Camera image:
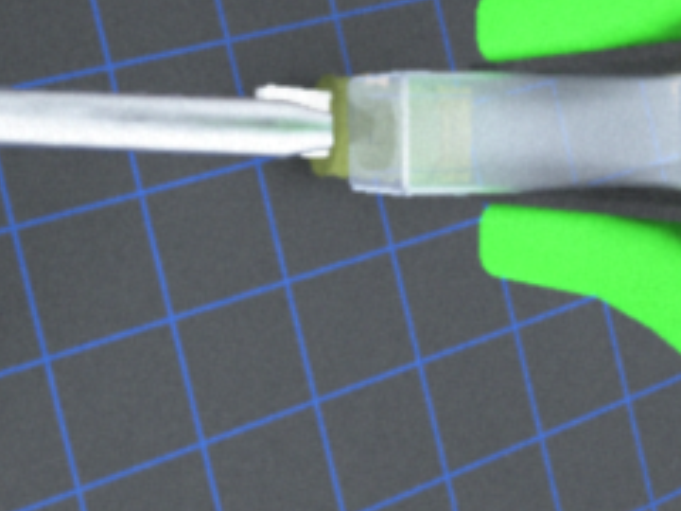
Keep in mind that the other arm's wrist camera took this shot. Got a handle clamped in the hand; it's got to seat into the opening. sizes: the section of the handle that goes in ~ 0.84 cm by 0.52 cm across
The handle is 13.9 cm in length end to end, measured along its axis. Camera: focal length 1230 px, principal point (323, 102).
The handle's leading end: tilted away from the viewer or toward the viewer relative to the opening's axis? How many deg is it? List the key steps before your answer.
If it were straight, the handle would be seen about 70° from end-on
It's seen about 87° from end-on
Its tail end leans 87 - 70 = 17° away from the viewer, so its leading end points toward the viewer
Final answer: Toward, 17°
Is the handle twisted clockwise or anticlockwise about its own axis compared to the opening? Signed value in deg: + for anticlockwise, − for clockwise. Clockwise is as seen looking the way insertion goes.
1
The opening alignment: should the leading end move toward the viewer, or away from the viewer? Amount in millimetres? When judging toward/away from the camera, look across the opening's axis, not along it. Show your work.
Leading end at (330, 130), opening at (373, 133)
Gap along the axis ≈ 2.8 mm
Pushed straight in, it lands at (360, 130)
Its miss has a component of 13.5 px away from the viewer
Scale that way ≈ 4.15 px/mm
Offset = 13.5 / 4.15 = 3.3 mm
Final answer: Toward, 3.3 mm
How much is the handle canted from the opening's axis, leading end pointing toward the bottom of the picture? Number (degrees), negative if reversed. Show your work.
Leading end at (330, 130)
20 mm back along its center line: (104, 121)
If it were straight, that would be at (105, 132)
The difference has a component of 11.1 px toward the top of the picture
At about 11.67 px/mm, that's 11.1 / 11.67 = 1.0 mm
Its tail end leans asin(1.0 / 20) = 3° that way, so its leading end points toward the bottom of the picture
Final answer: 3
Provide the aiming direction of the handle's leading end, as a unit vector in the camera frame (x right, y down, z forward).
[1.00, 0.04, 0.04]
